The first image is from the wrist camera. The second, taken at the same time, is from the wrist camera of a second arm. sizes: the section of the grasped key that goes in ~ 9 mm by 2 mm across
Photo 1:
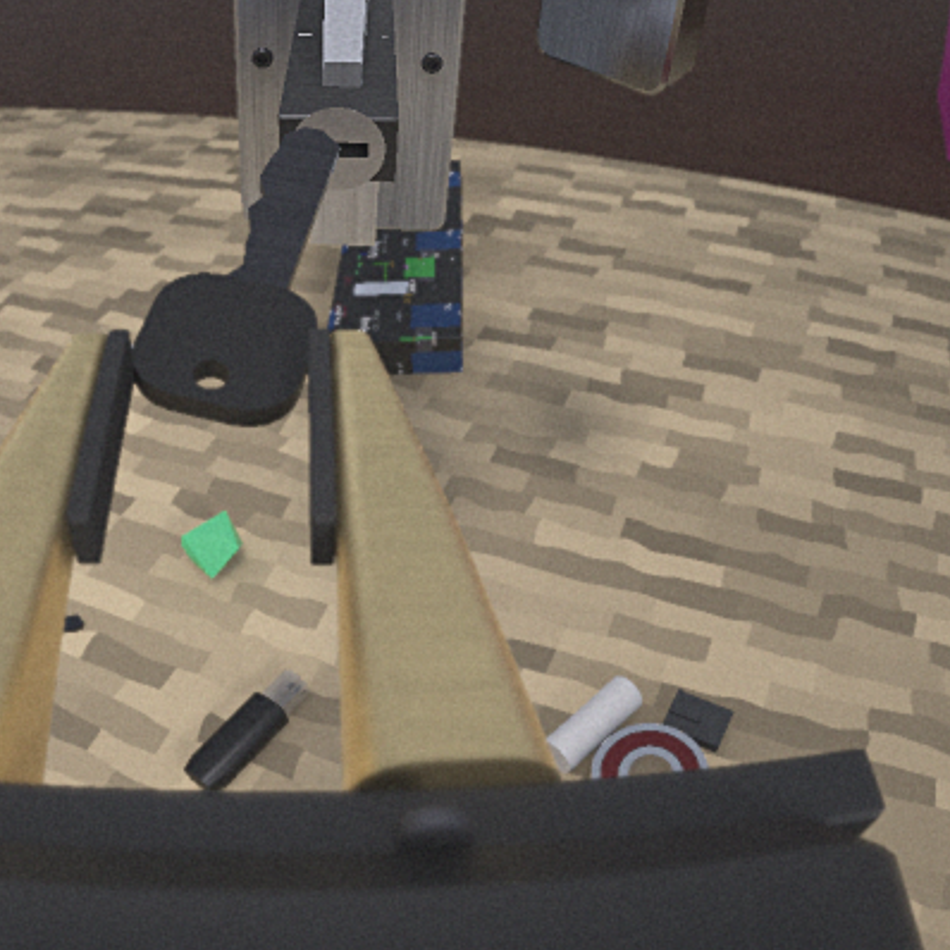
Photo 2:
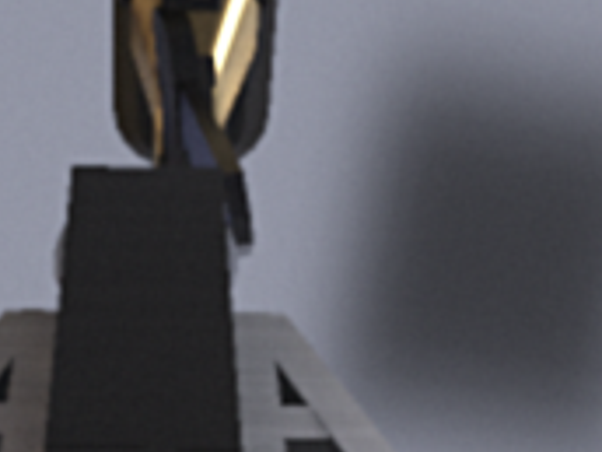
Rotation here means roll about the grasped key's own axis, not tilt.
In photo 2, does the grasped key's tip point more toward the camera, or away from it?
toward
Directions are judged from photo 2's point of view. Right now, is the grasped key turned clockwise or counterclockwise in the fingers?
counterclockwise
